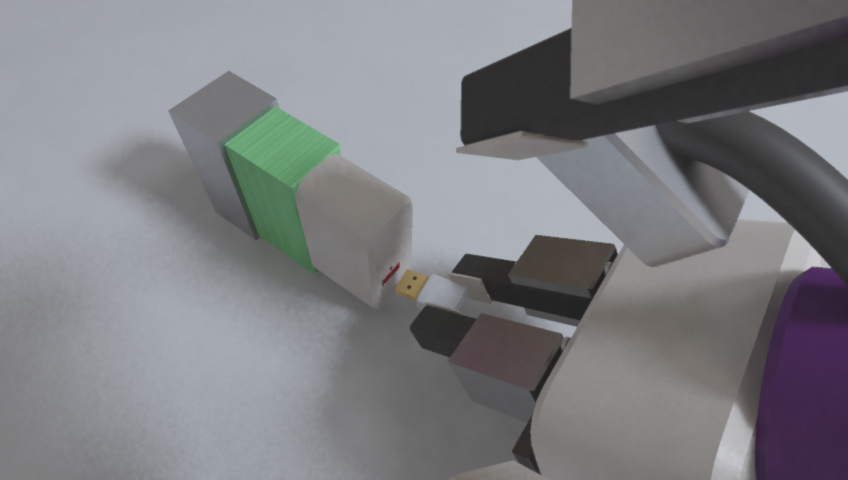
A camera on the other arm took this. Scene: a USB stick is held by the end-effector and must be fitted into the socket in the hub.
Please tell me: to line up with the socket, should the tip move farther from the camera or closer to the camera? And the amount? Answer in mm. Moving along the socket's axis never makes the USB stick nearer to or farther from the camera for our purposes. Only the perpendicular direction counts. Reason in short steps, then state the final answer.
Tip at [401, 281], socket at [390, 274]
Gap along the axis ≈ 6.0 mm
Pushed straight in, it lands at [390, 274]
Its miss has a component of 0.1 px closer to the camera
Scale that way ≈ 0.73 px/mm
Offset = 0.1 / 0.73 = 0.1 mm
Final answer: Farther, 0.1 mm
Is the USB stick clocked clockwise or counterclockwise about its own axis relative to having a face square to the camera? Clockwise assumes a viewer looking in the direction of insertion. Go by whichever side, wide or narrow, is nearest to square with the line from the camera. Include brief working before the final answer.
Across its tip, its midline runs from [394, 291] to [407, 271]
Square to the camera, that would run from [396, 293] to [406, 268]
So it's rolled about 29° clockwise
Final answer: Clockwise
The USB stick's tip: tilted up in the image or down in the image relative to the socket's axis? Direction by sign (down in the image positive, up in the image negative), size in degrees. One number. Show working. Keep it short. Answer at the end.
Tip at [401, 281]
20 mm back along its center line: [440, 296]
If it were straight, that would be at [437, 304]
The difference has a component of 8.5 px up in the image
At about 2.28 px/mm, that's 8.5 / 2.28 = 3.7 mm
Its back end leans asin(3.7 / 20) = 11° that way, so its tip points down in the image
Final answer: 11
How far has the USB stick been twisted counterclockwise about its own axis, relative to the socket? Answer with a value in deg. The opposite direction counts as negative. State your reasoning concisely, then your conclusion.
Across its tip, its midline runs from [394, 291] to [407, 271]
Matched to the socket, that would run from [394, 291] to [407, 271]
So it's rolled about 0°
Final answer: 0
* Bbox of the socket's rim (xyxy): [382, 262, 399, 286]
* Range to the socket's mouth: 24.7 cm
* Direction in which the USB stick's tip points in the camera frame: [-0.88, -0.32, 0.35]
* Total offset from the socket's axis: 0.1 mm
